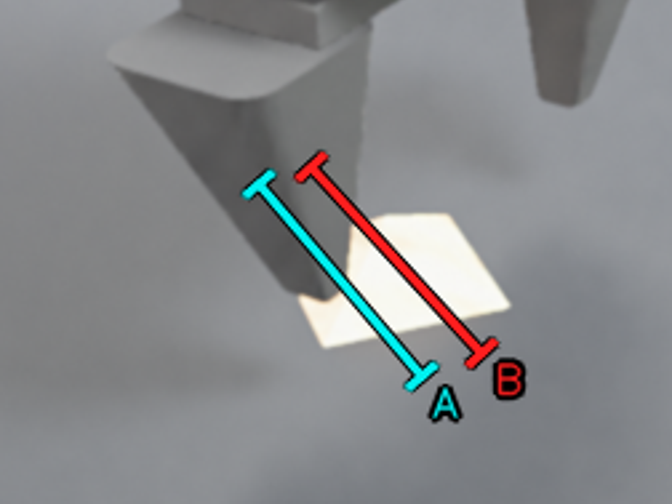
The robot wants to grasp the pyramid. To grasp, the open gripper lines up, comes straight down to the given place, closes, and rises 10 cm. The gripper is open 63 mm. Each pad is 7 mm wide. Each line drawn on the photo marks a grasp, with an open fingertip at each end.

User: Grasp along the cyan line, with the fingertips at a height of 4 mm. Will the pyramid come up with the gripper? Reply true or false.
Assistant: false
